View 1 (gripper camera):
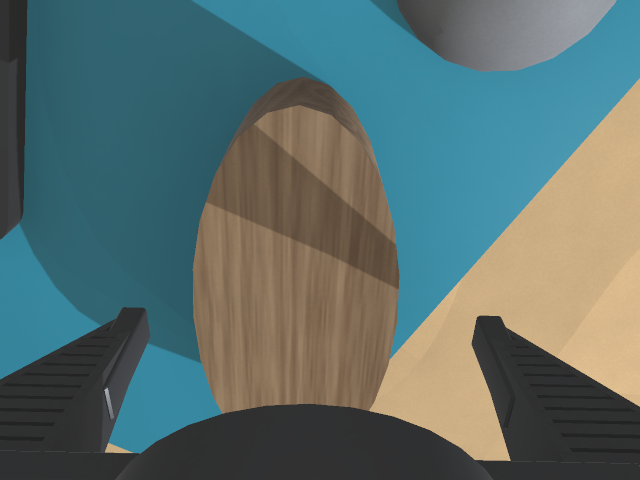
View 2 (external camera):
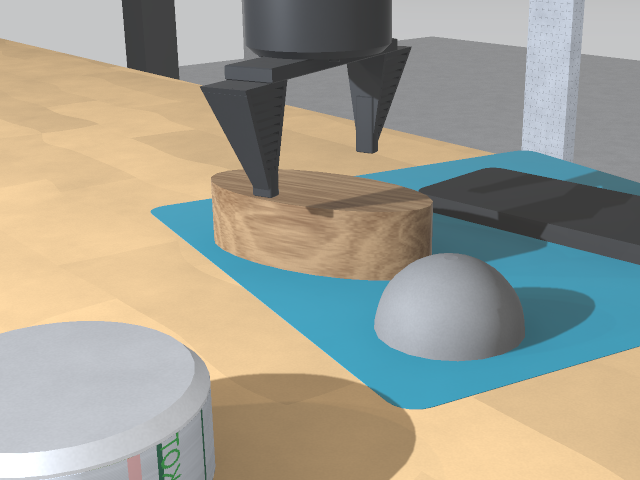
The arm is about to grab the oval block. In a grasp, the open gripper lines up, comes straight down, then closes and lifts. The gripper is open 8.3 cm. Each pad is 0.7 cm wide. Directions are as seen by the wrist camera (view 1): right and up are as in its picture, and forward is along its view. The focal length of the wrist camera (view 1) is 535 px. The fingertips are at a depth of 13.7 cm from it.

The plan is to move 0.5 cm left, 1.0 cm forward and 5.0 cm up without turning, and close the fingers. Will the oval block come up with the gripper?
Yes.

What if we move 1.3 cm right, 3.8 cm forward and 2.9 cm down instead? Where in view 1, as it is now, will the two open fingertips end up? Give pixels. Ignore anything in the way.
[225, 394] and [478, 399]

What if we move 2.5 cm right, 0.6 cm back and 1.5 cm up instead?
[244, 264] and [583, 272]

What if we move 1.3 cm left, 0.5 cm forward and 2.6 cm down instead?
[103, 417] and [418, 424]
